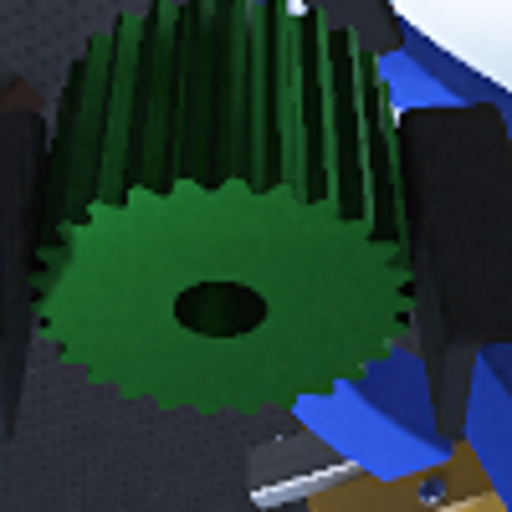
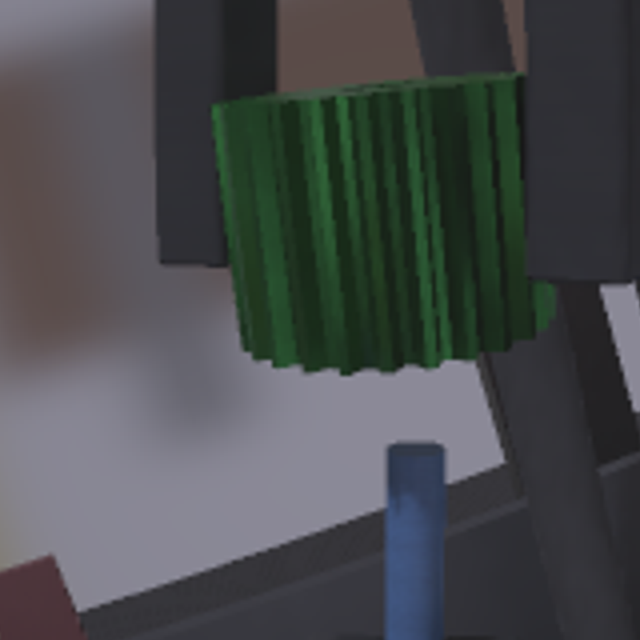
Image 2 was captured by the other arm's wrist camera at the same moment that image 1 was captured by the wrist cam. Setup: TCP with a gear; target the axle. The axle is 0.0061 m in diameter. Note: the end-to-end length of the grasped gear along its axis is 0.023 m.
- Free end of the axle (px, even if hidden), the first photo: (242, 41)
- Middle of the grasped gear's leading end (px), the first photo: (226, 118)
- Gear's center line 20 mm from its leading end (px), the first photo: (221, 279)
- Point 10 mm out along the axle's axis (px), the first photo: (244, 93)
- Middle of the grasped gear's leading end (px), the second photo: (396, 323)
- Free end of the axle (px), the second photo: (415, 448)
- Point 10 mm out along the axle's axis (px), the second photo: (416, 351)
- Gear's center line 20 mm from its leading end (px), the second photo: (377, 120)
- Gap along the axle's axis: 12.9 mm
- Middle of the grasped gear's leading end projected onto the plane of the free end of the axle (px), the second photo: (396, 449)
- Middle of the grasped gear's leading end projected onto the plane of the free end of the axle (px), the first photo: (225, 49)
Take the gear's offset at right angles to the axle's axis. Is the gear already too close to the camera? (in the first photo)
No
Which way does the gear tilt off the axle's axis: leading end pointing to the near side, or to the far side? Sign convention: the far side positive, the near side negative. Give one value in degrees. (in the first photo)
-9
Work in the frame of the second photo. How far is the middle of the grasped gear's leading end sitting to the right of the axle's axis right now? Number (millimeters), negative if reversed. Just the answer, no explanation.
-2.0
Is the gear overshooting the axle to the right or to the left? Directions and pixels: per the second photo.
left
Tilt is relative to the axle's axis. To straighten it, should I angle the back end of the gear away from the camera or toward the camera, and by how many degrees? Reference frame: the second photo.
Away from the camera, 8 degrees
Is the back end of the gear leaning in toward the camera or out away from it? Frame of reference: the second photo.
toward
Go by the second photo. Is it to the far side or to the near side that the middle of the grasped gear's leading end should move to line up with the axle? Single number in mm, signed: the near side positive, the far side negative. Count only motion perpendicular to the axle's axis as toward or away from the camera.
-0.2
